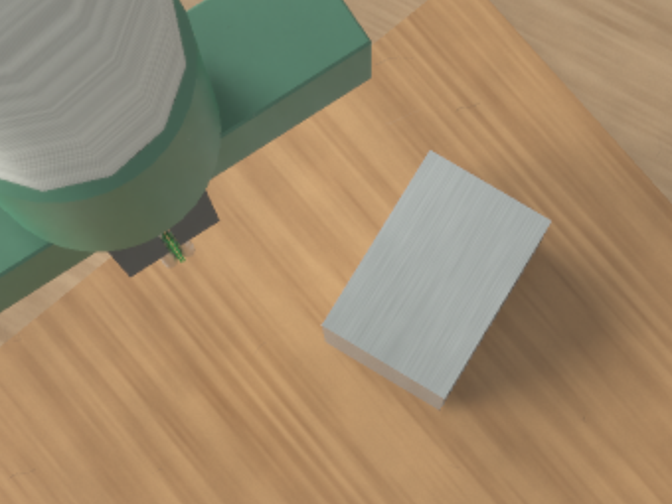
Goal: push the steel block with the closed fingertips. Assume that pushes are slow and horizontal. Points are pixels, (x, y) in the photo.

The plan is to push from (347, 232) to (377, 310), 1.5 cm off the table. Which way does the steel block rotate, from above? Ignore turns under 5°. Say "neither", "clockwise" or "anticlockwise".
anticlockwise
